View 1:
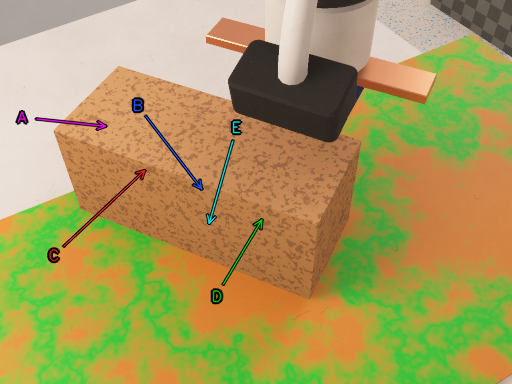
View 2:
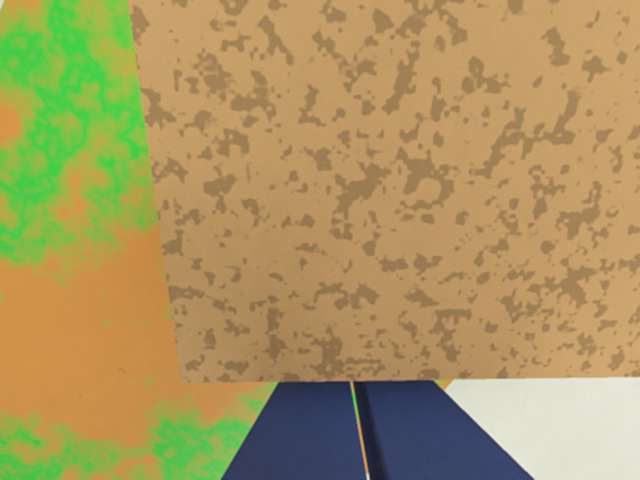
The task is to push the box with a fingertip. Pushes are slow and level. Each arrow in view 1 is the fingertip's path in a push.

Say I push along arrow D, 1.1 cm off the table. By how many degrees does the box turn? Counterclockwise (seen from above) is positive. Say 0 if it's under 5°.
20

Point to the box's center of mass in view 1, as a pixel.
(209, 177)
